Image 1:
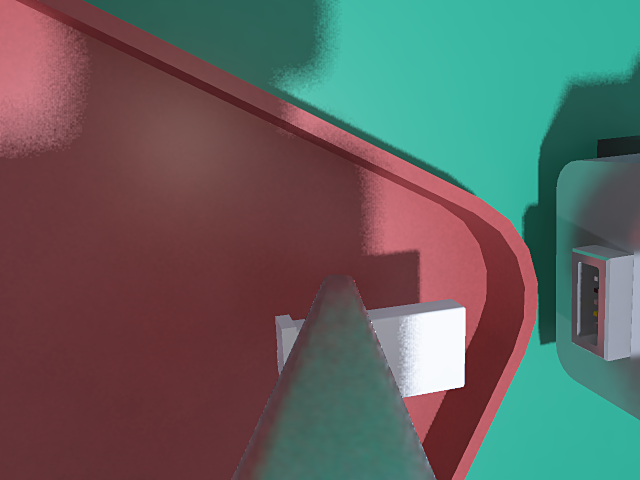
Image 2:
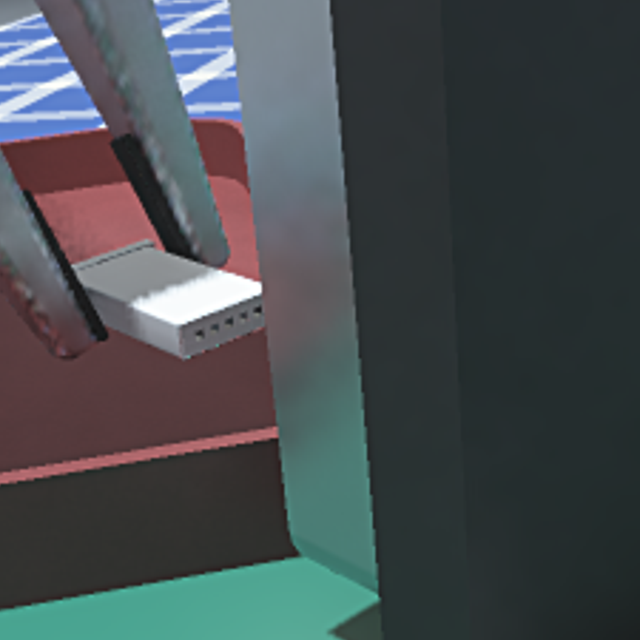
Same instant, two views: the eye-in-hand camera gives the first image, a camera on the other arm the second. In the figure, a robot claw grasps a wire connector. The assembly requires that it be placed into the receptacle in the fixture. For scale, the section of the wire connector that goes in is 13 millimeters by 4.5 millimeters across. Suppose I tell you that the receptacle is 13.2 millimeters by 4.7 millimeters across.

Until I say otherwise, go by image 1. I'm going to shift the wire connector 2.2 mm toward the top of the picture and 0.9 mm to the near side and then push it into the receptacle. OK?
Yes. It's already straight, so go ahead.

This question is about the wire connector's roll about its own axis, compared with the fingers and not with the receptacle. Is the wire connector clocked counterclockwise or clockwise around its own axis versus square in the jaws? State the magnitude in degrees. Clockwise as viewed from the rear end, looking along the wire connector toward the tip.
counterclockwise, 11°
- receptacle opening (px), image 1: [587, 303]
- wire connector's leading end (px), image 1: [458, 342]
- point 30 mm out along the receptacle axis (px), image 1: [417, 335]
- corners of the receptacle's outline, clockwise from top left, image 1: [578, 261], [599, 267], [597, 347], [577, 336]
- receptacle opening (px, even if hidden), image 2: [392, 365]
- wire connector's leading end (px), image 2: [229, 323]
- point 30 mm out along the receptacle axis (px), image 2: [209, 306]
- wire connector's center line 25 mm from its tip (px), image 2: [112, 278]
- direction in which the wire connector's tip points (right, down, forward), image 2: [0.61, 0.29, -0.74]
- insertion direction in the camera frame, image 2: [0.63, 0.27, -0.73]
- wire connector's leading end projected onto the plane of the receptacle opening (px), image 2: [375, 371]
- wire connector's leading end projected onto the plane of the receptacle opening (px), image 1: [588, 317]

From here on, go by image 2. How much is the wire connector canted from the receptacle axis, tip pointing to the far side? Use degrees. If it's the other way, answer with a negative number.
-1
